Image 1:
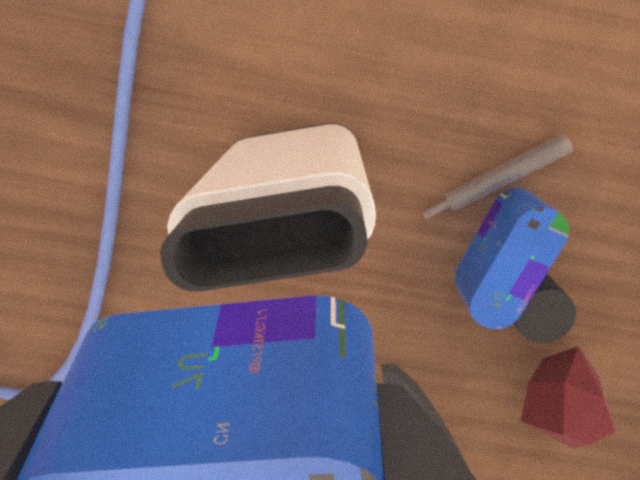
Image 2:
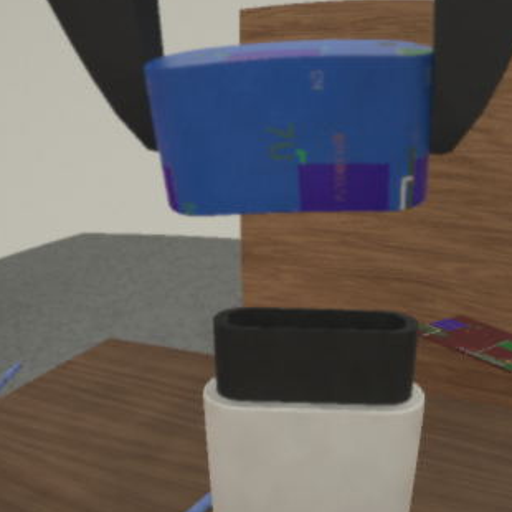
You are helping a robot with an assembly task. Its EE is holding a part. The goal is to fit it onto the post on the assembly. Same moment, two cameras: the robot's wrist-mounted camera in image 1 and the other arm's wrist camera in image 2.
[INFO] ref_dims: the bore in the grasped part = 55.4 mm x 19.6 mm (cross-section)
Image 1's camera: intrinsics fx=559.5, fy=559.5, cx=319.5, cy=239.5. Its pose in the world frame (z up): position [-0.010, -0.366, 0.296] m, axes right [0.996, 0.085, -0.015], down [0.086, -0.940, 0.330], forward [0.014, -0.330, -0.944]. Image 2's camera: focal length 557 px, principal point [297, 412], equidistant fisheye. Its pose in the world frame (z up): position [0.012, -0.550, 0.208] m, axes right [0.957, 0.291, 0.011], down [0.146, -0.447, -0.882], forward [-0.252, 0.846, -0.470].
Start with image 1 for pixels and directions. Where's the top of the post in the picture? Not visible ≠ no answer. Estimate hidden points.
[263, 249]
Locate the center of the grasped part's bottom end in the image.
[227, 344]
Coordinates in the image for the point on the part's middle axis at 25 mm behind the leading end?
[206, 456]
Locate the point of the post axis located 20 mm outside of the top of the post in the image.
[253, 280]
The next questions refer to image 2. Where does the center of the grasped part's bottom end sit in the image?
[296, 191]
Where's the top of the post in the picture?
[316, 318]
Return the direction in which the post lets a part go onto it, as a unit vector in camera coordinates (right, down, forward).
[-0.01, 0.88, 0.47]
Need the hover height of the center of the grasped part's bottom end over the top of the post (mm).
33.5 mm
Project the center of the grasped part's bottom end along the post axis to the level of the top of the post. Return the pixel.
[294, 328]
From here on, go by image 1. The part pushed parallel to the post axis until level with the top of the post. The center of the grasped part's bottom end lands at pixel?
[249, 279]
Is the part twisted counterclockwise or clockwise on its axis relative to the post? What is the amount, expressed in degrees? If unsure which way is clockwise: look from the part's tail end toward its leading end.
clockwise, 2°
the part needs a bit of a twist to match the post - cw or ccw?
ccw
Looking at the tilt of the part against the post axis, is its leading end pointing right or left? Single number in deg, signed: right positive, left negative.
-6
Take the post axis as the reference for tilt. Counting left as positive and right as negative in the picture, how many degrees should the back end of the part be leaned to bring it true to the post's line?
6°
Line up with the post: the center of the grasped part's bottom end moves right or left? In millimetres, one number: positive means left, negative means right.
-0.8
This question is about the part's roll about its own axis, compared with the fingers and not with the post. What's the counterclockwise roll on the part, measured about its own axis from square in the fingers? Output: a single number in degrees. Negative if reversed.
8
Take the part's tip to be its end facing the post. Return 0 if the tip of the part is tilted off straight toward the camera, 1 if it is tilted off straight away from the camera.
0
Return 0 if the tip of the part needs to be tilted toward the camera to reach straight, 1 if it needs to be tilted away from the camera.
1
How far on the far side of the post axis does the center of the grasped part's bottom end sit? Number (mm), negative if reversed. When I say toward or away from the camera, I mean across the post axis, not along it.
9.3
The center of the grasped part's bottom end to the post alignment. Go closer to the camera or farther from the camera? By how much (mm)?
closer, 9.3 mm
